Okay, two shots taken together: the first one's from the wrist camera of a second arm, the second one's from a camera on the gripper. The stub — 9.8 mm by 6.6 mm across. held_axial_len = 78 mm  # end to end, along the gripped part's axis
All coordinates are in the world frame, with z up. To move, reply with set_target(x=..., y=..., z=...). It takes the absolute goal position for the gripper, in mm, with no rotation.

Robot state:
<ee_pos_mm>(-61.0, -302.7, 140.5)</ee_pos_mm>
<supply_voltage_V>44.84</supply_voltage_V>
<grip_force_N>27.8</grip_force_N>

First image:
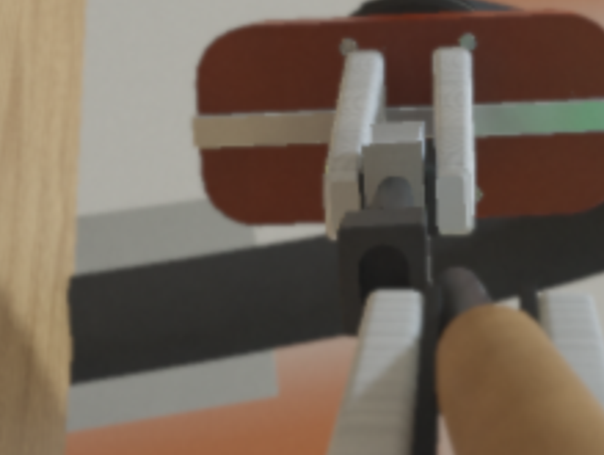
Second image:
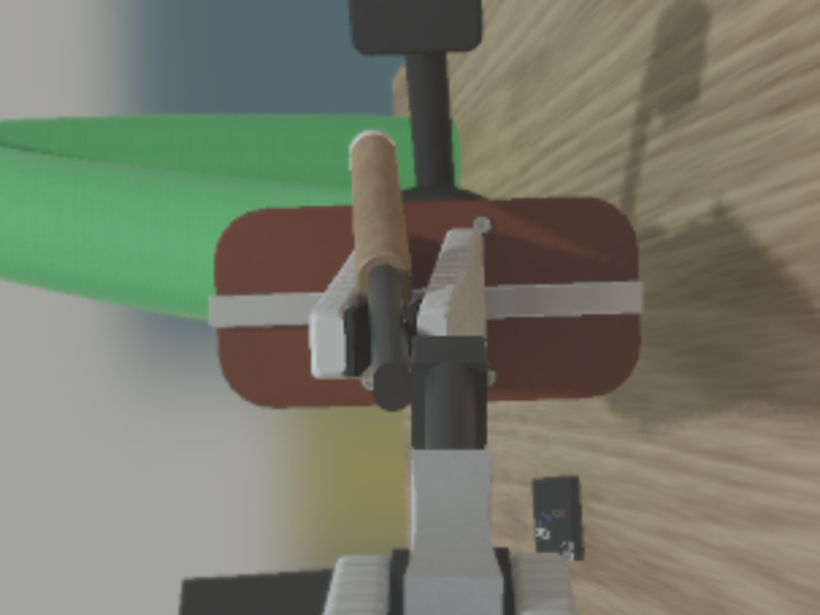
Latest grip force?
27.8 N
